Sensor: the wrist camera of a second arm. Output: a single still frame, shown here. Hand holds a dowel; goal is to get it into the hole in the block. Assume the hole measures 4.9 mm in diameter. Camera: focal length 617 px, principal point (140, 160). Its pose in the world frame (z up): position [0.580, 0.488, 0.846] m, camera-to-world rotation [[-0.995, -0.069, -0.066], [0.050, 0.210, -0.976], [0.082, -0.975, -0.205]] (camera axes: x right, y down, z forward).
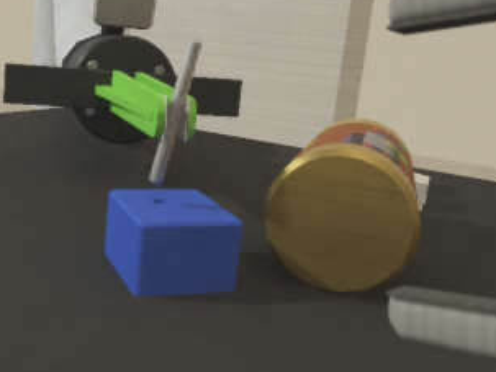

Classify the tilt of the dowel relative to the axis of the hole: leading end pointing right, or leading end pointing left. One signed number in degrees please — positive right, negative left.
-10.5
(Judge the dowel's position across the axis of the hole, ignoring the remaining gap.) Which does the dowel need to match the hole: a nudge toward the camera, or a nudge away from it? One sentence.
It needs a nudge away from the camera.
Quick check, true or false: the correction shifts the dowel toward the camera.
False
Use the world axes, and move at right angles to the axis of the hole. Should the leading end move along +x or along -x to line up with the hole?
-x
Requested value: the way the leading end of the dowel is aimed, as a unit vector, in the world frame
[0.18, -0.02, -0.98]
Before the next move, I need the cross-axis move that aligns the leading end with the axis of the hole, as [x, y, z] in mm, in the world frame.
[-2.6, -3.1, 0.0]
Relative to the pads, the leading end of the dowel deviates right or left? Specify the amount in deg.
10.3 deg left
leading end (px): (155, 182)
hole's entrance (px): (160, 201)
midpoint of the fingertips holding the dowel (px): (176, 119)
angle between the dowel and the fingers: 93.7 deg
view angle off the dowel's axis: 76.6 deg
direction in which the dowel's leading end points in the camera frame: [-0.26, 0.94, 0.20]
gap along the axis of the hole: 7.0 mm
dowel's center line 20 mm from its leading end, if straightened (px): (160, 123)
